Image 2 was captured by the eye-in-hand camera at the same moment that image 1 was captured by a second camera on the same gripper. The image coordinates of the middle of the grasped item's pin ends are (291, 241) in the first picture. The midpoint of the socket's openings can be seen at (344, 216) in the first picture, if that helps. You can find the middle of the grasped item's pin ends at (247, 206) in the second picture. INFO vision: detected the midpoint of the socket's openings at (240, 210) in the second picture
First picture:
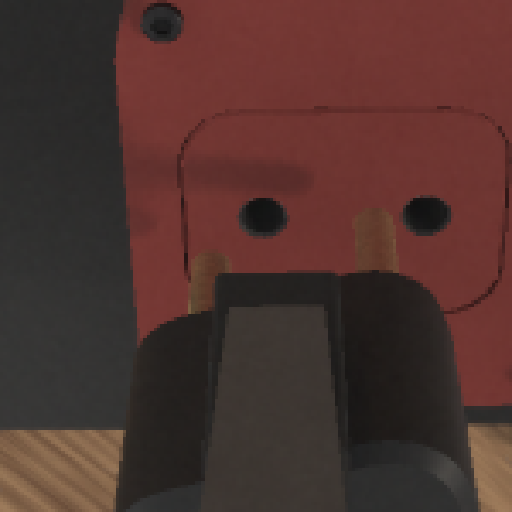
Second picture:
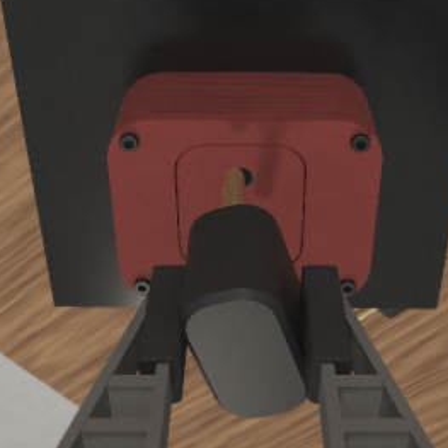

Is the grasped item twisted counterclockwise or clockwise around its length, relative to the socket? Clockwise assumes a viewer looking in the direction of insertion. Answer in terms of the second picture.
counterclockwise
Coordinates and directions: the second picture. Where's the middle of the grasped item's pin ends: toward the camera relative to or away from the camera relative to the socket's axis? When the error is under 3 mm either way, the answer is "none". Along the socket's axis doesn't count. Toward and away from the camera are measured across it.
toward
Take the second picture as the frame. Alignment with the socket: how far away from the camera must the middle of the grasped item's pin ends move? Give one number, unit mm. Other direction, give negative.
6
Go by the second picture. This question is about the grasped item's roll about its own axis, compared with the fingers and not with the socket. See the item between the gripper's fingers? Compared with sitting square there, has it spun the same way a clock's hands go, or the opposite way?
It has spun the opposite way to a clock's hands, by 17°.
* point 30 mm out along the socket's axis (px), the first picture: (358, 417)
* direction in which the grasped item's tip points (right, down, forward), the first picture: [0.00, -0.44, 0.90]
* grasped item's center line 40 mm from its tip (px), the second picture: (247, 361)
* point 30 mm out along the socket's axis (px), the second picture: (238, 311)
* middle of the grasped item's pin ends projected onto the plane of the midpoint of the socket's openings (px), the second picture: (247, 189)
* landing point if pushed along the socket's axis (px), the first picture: (291, 206)
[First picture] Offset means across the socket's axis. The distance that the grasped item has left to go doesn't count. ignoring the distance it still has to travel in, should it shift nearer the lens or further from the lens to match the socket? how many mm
further from the lens, 2 mm
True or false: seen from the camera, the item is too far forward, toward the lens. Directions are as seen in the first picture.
True
